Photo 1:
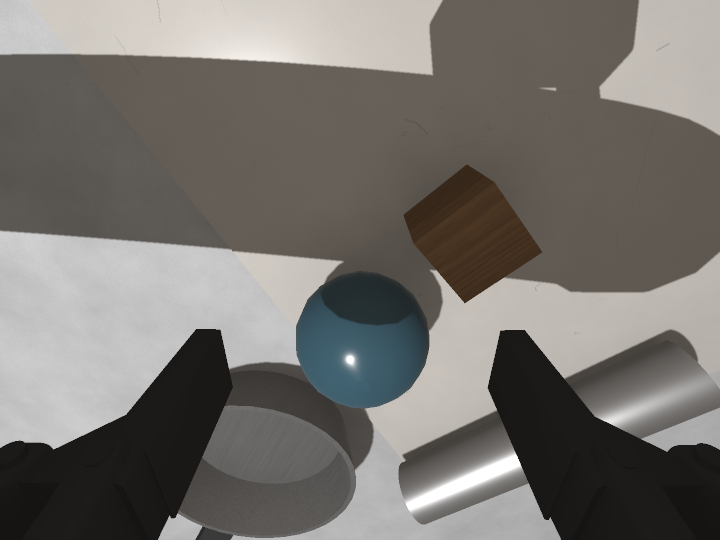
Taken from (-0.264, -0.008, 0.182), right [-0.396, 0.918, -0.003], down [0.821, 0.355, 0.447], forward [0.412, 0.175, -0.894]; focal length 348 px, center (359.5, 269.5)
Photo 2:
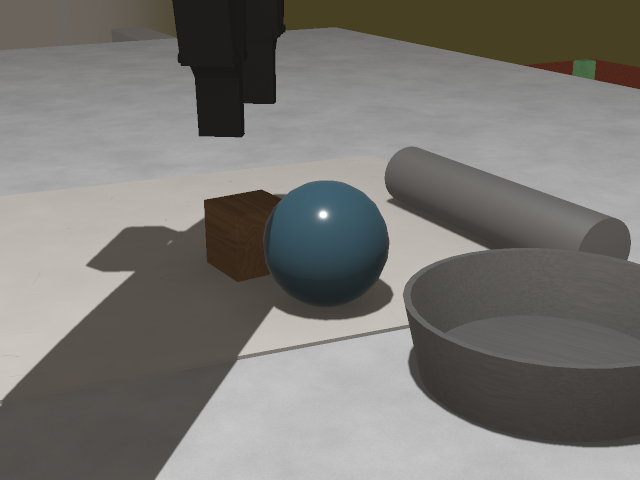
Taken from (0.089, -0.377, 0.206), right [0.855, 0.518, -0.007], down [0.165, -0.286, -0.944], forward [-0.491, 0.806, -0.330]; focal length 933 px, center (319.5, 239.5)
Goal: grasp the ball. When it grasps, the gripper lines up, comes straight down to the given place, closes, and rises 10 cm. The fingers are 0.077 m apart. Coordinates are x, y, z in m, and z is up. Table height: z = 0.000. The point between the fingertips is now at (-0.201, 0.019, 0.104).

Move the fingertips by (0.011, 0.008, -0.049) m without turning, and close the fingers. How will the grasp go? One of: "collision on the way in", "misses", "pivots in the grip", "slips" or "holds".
slips
